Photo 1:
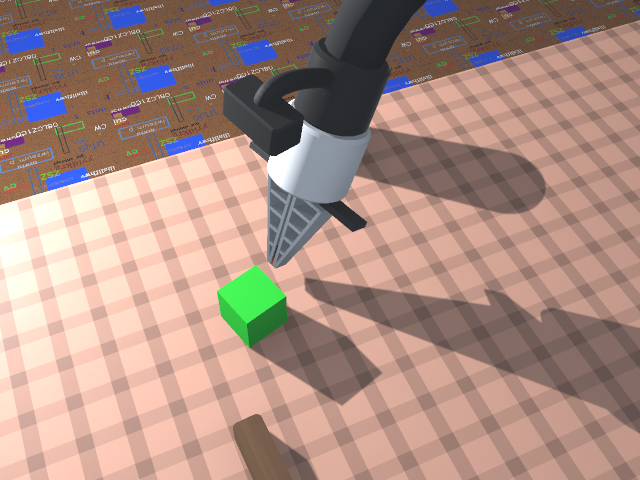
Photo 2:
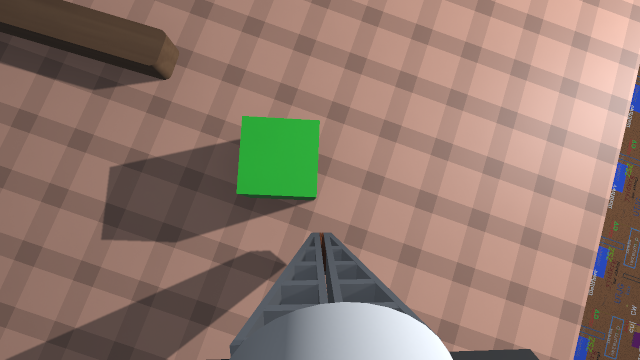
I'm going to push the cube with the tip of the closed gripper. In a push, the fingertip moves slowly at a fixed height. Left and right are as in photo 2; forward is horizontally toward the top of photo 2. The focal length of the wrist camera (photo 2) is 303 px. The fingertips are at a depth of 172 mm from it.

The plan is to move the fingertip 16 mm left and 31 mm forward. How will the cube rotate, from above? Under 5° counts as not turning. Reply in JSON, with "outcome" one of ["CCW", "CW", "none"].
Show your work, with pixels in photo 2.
The push goes from [321, 242] to [292, 188].
In photo 2, it goes mostly up.
The center of mass is at [281, 162].
The push's line passes through the center of mass.
Pushing up, through the center of mass, slides it with almost no turn.
Answer: {"outcome": "none"}
